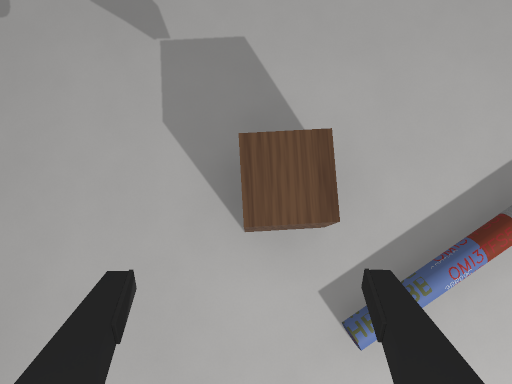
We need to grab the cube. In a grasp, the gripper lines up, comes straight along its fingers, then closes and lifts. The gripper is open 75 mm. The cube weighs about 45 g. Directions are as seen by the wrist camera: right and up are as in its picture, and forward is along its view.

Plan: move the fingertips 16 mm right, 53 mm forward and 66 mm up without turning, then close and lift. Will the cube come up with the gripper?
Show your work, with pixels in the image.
Open fingertips: (204, 108) and (370, 108)
Their height above the table: 44 mm
Way in: clear.
Between the pads: nothing. They close 3 mm to the side of it.
Answer: No.
